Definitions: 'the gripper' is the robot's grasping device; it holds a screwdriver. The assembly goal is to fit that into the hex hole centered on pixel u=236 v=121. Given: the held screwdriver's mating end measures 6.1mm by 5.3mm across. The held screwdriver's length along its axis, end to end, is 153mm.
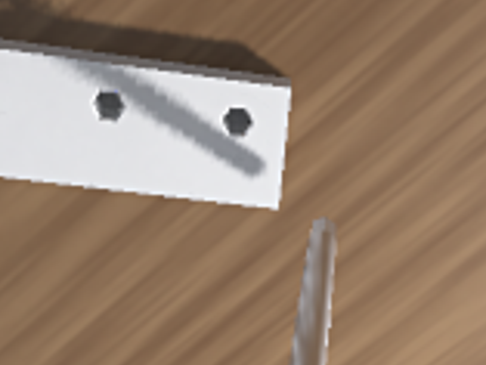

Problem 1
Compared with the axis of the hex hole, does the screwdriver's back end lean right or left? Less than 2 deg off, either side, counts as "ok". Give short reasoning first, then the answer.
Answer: Tip at (323, 229)
50 mm back along its center line: (313, 317)
If it were straight, that would be at (338, 328)
The difference has a component of 24.5 px left
At about 5.43 px/mm, that's 24.5 / 5.43 = 4.5 mm
Its back end leans asin(4.5 / 50) = 5° that way, so its tip points right
So: Left

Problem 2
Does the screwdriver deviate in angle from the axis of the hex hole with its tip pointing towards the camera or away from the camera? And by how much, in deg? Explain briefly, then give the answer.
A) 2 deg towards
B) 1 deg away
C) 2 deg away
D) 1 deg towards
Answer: If it were straight, the screwdriver would be seen about 21° from end-on
It's seen about 19° from end-on
Its back end leans 21 - 19 = 2° towards the camera, so its tip points away from the camera
So: C

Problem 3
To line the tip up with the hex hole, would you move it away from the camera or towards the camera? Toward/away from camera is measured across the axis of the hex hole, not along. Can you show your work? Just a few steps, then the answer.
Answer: Tip at (323, 229), hex hole at (236, 121)
Gap along the axis ≈ 12.0 mm
Pushed straight in, it lands at (321, 210)
Its miss has a component of 91.0 px away from the camera
Scale that way ≈ 4.36 px/mm
Offset = 91.0 / 4.36 = 20.9 mm
So: Towards
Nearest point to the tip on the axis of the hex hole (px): (235, 138)
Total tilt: 6 deg
